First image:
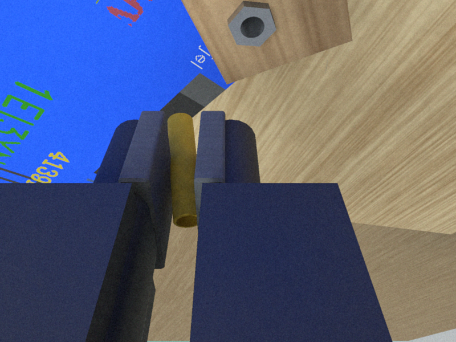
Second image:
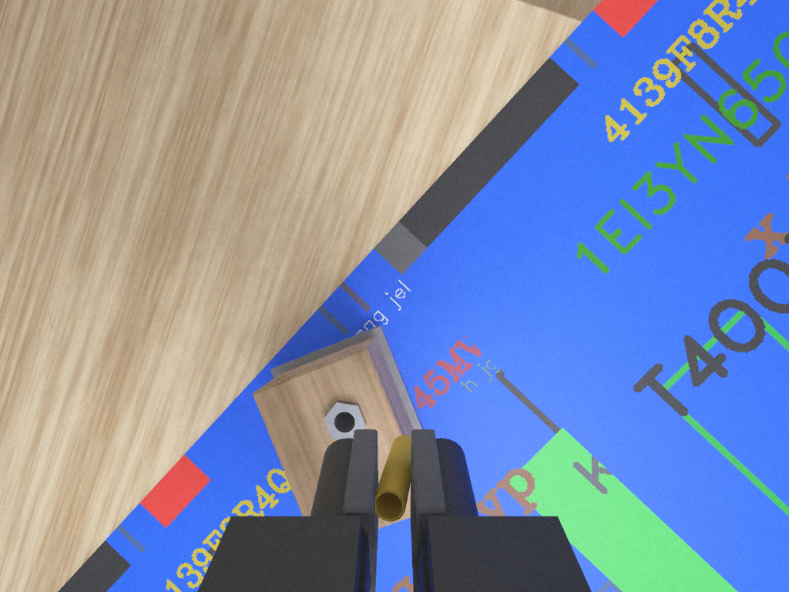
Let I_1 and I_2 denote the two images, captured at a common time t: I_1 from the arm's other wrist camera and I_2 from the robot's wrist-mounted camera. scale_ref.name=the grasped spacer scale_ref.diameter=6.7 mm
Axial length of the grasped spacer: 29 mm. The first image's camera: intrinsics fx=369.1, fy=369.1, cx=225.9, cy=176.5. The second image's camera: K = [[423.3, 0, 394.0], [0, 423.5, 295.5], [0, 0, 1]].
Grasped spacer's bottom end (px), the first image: (180, 121)
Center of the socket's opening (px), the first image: (252, 27)
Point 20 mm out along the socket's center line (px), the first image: (259, 72)
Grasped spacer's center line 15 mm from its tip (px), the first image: (184, 168)
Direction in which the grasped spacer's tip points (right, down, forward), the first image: [-0.13, -0.83, 0.54]
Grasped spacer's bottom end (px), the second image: (404, 447)
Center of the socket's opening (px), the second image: (344, 422)
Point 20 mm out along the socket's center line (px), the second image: (332, 445)
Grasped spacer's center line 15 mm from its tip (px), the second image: (397, 472)
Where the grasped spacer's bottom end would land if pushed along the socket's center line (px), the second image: (407, 409)
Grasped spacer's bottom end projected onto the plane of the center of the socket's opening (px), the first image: (181, 43)

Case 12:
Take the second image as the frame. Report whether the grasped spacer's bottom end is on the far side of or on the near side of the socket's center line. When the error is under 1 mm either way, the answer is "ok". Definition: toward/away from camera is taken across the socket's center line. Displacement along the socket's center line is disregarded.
Near side

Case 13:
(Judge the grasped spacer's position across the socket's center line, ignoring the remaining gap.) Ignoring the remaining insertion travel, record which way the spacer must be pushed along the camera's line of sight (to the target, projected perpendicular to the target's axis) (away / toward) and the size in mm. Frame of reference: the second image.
Away, 11 mm

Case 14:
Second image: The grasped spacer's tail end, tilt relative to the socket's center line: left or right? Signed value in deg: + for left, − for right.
4

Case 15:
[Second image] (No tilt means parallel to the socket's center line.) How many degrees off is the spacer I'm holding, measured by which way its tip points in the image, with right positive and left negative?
4°

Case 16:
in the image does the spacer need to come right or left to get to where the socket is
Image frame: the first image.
right

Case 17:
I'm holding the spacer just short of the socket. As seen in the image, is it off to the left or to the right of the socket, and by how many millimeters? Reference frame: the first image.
To the left, 22 mm
